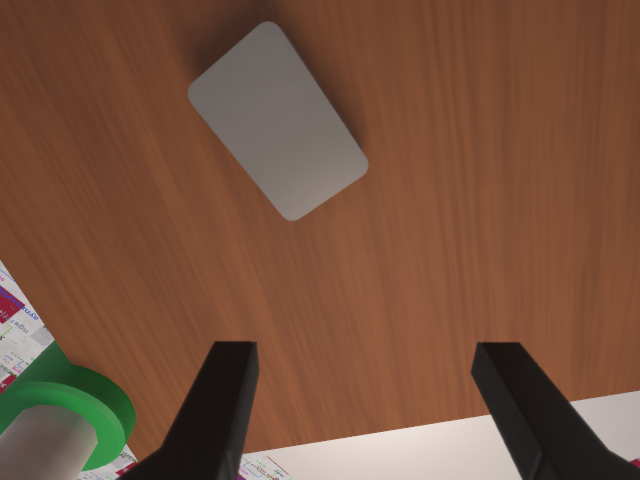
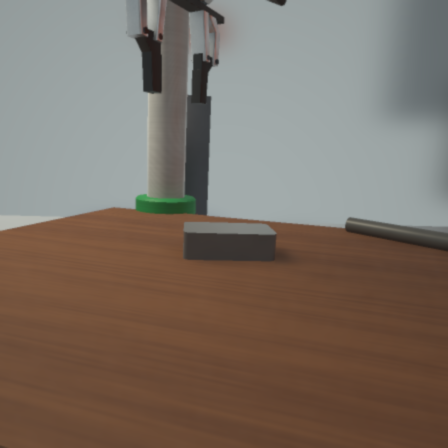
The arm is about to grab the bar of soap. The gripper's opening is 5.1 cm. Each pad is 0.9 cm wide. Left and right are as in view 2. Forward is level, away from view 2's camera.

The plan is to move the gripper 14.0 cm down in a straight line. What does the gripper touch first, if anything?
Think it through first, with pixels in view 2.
Path of the gripper's tip: (177, 98) to (174, 265)
Height above the table: 12.9 cm to -1.1 cm
After 10.7 cm, a finger hits the bar of soap at (196, 224).
Answer: The bar of soap
